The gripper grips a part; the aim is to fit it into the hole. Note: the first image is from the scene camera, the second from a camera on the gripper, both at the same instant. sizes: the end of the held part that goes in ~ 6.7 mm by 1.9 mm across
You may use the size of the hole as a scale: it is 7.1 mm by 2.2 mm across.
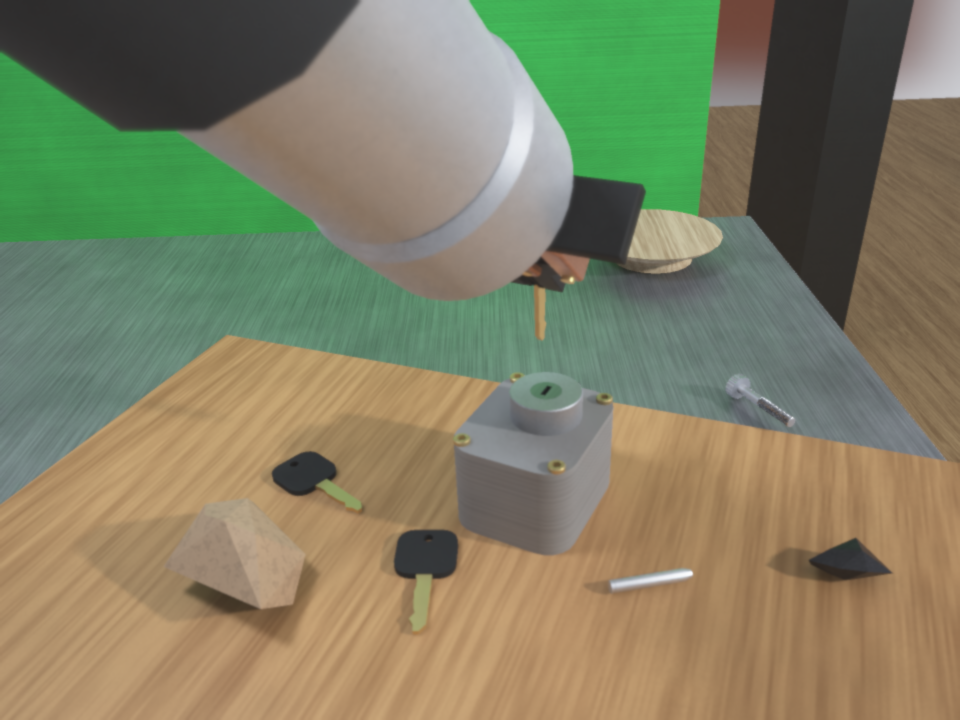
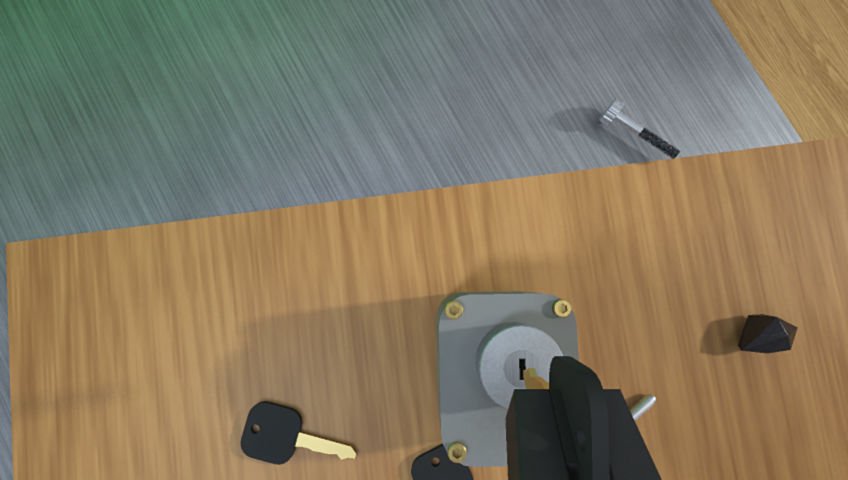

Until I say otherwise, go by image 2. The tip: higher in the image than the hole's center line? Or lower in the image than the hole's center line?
Higher
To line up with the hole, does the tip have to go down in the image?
Yes
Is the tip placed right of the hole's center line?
No
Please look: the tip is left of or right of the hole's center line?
Left
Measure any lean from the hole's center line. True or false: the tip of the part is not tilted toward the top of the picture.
False
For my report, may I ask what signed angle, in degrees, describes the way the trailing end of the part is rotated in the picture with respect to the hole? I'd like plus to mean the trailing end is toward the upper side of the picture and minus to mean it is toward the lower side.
-2°
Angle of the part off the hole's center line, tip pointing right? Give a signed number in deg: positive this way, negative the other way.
0
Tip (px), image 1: [541, 338]
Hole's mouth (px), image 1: [546, 390]
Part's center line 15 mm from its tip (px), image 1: [540, 304]
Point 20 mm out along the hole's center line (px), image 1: [546, 346]
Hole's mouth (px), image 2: [522, 369]
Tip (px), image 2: [526, 373]
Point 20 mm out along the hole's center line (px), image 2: [538, 383]
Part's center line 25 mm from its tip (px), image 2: [553, 401]
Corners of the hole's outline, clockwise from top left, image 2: [518, 358], [525, 358], [526, 379], [519, 379]
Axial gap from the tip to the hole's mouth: 21.2 mm
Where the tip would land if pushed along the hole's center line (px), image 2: [511, 359]
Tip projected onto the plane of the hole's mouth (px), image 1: [541, 384]
